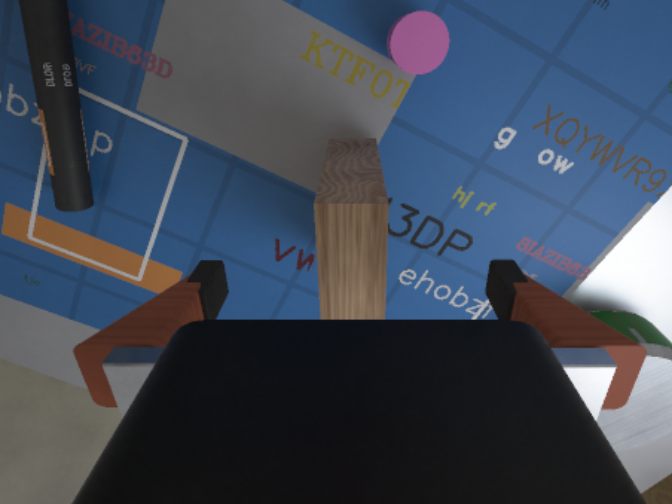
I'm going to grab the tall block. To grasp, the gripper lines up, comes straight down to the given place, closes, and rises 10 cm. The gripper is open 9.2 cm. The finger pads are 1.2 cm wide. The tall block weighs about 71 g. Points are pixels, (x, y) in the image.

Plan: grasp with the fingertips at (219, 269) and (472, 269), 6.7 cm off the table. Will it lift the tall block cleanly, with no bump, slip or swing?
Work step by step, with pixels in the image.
Way in: clear.
The fingers overlap it by 1.0 cm from their tips.
Width at the pads: 2.2 cm
Once gripped, the pads press on it head-on.
Weight: about 71 g
Center of mass: (352, 236), 0.3 cm horizontally from the middle of where it's gripped
The pads can hold that.
Answer: Yes.
